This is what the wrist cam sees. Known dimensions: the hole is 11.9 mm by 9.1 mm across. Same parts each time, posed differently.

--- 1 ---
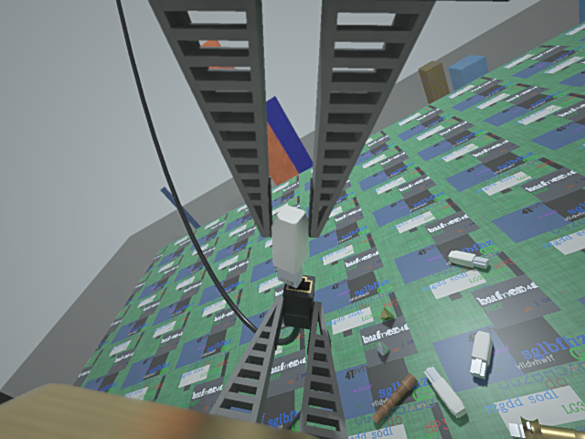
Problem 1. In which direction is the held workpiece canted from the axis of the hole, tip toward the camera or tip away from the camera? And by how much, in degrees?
Away, 2.5 degrees
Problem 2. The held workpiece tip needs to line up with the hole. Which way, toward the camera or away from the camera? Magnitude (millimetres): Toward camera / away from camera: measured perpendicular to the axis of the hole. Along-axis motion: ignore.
Toward, 1 mm
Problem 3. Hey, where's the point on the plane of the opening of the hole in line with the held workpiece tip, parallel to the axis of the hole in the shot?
(290, 283)

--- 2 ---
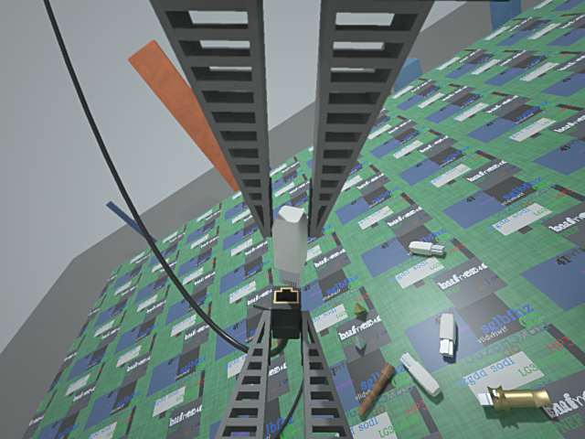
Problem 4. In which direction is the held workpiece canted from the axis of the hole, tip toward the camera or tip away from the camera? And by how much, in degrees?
Away, 1.4 degrees
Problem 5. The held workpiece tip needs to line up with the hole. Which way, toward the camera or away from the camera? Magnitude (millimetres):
Toward, 4 mm
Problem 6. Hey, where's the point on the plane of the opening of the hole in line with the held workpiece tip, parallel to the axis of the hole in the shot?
(291, 290)

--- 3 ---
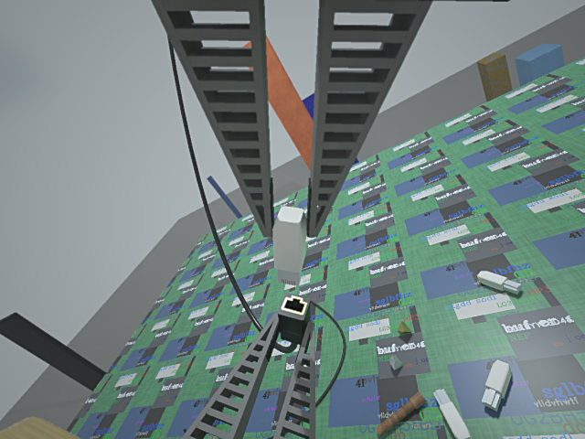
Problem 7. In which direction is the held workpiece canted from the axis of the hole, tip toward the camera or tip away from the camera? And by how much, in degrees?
Away, 1.1 degrees
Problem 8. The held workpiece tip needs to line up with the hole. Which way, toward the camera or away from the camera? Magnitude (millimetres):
0 mm
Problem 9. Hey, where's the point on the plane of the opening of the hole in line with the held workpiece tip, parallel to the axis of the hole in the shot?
(291, 305)

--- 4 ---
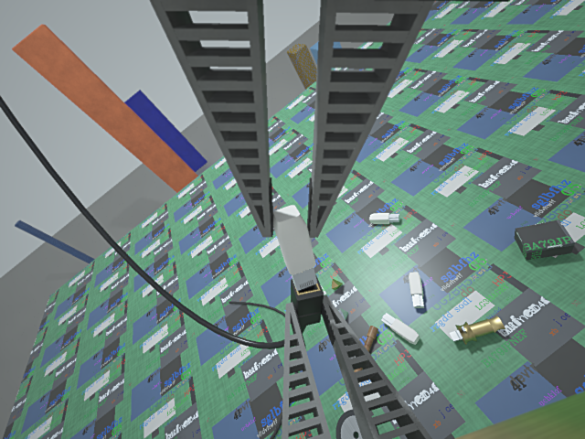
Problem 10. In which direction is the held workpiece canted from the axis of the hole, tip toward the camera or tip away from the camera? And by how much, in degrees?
Toward, 3.9 degrees
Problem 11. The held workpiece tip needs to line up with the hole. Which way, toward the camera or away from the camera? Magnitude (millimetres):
Away, 7 mm
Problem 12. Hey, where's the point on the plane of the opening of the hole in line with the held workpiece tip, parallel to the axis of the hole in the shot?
(304, 296)

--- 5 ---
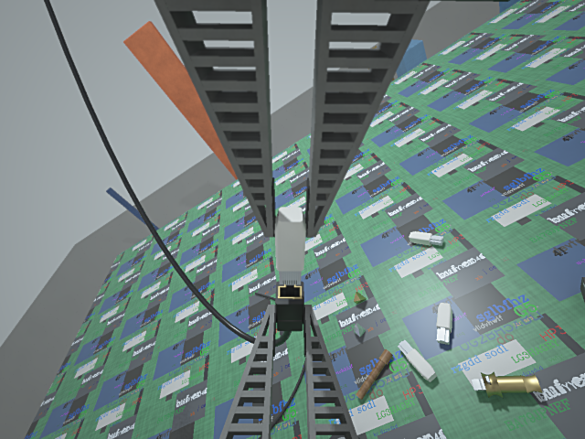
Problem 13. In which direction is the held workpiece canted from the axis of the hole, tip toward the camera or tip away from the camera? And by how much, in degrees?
0.0 degrees
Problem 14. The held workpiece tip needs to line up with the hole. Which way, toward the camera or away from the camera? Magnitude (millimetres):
0 mm
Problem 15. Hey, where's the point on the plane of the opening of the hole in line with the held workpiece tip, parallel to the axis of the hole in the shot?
(290, 292)

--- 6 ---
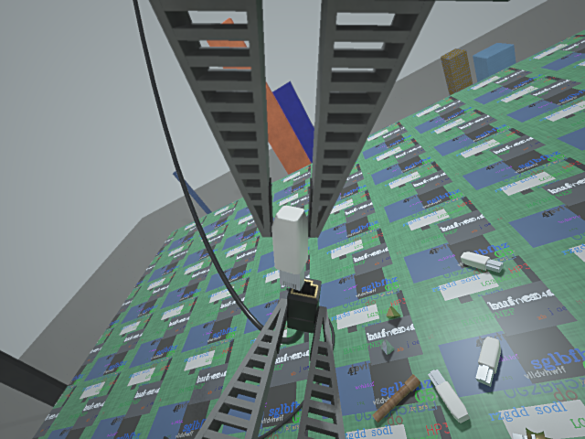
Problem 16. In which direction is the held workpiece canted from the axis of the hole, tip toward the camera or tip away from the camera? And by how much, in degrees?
Toward, 4.1 degrees
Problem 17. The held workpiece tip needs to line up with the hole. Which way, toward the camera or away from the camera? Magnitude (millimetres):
Toward, 3 mm
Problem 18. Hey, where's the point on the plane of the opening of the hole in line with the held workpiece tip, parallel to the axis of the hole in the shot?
(292, 284)
